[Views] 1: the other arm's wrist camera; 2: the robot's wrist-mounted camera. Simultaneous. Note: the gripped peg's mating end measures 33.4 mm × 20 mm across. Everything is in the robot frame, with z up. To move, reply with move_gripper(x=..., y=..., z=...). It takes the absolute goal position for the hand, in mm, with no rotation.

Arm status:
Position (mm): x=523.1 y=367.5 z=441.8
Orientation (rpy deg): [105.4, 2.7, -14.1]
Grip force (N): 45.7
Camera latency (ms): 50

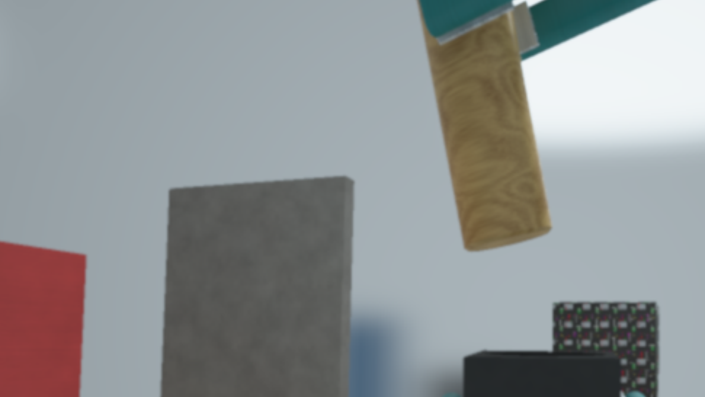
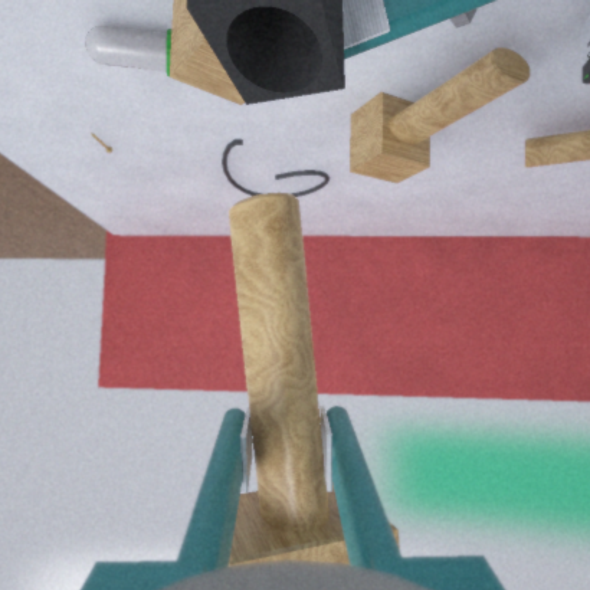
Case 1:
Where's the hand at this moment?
x=523.1 y=367.5 z=441.8
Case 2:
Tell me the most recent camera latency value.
50 ms
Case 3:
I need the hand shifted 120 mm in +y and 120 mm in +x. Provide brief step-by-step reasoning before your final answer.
Now at x=523.1 y=367.5 z=441.8
Move by x=120.0 y=120.0 z=0.0
x: 523.1 + 120.0 = 643.1
y: 367.5 + 120.0 = 487.5
z: 441.8 + 0.0 = 441.8
So: move_gripper(x=643.1, y=487.5, z=441.8)
